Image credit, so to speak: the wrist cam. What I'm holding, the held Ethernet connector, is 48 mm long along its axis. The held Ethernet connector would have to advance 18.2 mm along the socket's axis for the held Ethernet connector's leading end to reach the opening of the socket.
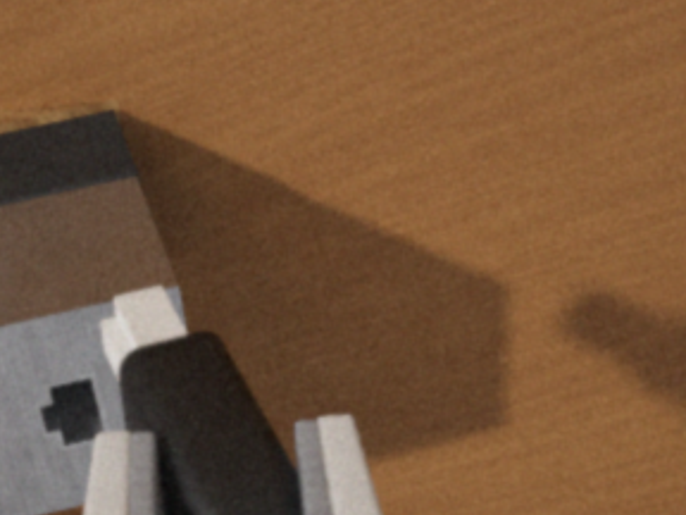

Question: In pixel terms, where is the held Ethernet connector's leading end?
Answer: x=141, y=325
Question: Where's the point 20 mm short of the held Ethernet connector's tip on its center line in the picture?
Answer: x=185, y=415
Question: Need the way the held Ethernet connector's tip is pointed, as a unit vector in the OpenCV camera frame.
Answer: [-0.32, -0.65, 0.69]
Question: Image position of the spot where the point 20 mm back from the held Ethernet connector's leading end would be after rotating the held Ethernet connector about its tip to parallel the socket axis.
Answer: x=166, y=406
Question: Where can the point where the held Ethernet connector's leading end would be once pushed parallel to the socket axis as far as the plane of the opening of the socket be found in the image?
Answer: x=121, y=264
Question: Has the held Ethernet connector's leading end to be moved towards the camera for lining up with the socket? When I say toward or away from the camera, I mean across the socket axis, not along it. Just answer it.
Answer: No
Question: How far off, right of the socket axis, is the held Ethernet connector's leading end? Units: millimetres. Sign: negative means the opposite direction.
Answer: 12.3
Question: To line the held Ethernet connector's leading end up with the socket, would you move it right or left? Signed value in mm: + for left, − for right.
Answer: 12.3
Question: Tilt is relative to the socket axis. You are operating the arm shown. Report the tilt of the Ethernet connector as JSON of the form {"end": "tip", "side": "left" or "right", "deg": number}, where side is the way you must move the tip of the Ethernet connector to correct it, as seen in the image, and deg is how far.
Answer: {"end": "tip", "side": "right", "deg": 6}
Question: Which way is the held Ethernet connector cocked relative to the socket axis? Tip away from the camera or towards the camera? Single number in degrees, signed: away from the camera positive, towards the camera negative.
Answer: -6
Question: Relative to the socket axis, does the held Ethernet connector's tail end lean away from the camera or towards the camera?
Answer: Away
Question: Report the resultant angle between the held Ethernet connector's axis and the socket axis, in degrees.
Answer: 9
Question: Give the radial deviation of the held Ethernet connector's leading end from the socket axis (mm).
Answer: 27.1
